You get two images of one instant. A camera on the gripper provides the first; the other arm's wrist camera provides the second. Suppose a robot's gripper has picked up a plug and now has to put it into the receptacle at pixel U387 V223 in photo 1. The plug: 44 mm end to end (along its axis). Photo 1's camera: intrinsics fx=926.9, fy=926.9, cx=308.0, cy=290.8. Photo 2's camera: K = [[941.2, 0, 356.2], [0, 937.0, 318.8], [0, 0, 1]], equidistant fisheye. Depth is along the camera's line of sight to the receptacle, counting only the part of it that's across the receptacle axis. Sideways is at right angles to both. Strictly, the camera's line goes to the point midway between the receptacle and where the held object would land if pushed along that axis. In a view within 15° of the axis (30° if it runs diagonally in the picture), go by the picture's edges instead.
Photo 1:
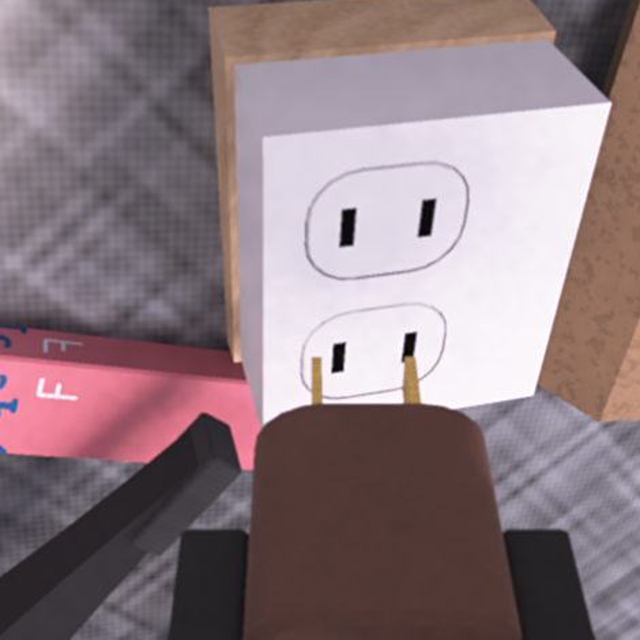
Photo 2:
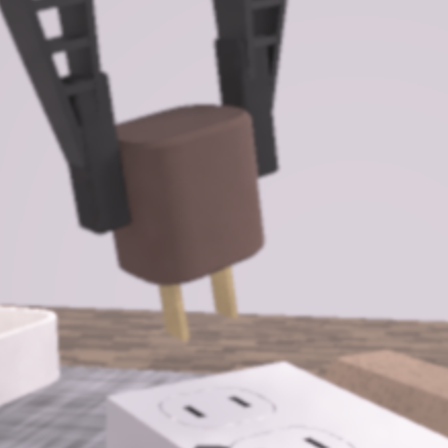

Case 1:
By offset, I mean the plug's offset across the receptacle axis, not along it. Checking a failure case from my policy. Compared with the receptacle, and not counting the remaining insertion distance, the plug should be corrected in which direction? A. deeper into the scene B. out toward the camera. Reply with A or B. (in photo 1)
B
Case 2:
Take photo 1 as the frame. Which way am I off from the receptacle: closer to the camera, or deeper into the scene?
Deeper into the scene.
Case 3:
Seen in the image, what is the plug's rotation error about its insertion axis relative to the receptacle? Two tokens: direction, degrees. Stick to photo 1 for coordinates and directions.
anticlockwise 2
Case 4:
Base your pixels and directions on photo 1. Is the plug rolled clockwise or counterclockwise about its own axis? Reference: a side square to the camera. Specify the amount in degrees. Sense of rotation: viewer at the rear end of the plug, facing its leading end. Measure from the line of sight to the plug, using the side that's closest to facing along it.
Clockwise, 5°
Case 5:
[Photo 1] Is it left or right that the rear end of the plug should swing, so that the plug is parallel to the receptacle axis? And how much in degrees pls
Right, 13°
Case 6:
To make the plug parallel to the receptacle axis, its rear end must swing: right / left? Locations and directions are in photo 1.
Right
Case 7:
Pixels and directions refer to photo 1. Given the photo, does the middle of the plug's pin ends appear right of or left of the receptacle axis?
Left
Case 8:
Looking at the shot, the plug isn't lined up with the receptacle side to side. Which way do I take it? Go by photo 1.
Right
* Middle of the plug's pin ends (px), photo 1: x=362, y=371
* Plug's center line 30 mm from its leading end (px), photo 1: x=374, y=561
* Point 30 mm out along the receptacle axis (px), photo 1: x=458, y=356
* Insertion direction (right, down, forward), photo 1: [-0.24, -0.63, 0.74]
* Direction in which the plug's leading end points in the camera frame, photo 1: [0.00, -0.65, 0.76]
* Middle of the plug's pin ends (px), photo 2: x=202, y=325
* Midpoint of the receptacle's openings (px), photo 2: x=217, y=406
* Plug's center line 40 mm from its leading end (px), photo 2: x=174, y=140
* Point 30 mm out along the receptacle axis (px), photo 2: x=224, y=279
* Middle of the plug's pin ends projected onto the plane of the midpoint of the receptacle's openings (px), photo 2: x=198, y=426
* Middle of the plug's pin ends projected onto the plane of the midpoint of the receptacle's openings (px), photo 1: x=321, y=269
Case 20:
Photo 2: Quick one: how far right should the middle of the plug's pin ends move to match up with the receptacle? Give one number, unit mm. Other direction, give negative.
4
